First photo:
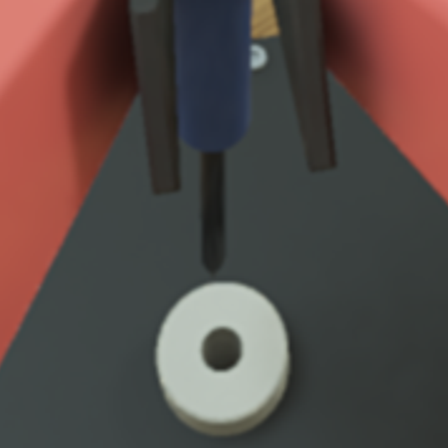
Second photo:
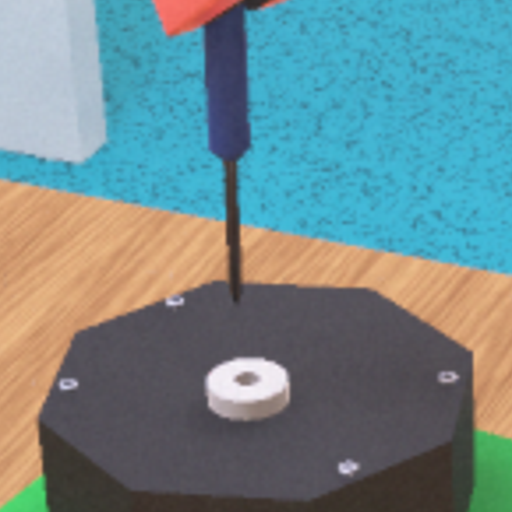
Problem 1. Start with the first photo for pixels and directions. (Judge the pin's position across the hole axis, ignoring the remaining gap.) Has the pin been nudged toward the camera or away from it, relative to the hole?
Away from it

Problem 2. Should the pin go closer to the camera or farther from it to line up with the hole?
Closer

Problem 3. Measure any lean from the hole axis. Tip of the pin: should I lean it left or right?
Right.

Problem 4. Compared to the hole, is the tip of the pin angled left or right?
Left.

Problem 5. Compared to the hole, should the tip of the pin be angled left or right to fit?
Right.

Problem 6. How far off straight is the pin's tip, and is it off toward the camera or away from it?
4°, toward the camera
